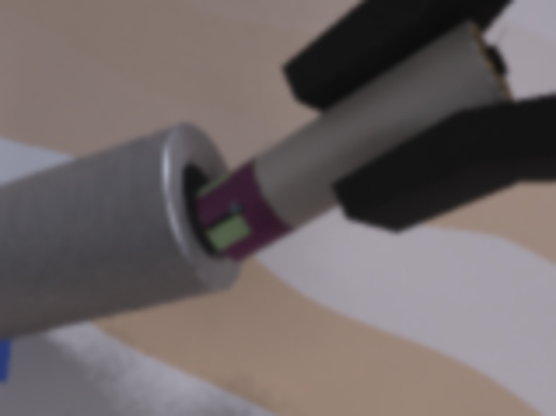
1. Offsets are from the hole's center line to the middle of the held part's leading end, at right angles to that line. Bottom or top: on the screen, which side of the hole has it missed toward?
bottom
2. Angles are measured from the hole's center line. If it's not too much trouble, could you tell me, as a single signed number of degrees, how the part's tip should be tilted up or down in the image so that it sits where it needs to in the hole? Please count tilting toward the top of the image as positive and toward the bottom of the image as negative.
+15°
